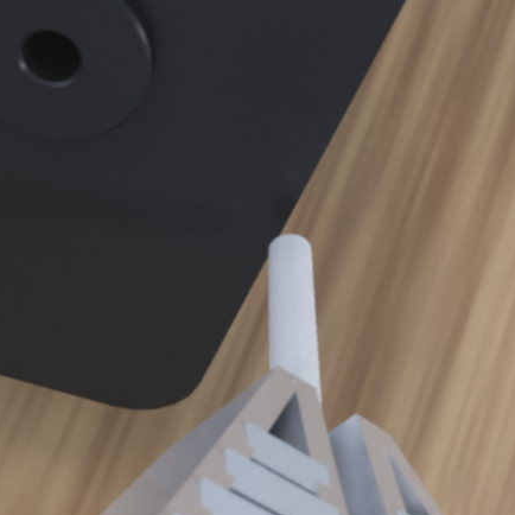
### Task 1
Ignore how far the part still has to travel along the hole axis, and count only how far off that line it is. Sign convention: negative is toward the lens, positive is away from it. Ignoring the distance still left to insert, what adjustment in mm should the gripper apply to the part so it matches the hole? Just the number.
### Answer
-17.1
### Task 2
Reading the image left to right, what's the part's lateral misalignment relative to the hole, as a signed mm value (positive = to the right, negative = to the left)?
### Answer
+29.4 mm
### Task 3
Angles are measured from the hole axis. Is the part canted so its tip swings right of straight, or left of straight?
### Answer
Left
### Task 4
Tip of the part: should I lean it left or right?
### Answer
Right.
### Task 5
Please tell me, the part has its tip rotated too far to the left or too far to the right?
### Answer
Too far to the left.
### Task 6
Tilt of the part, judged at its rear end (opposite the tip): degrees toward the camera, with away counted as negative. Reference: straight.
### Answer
2°
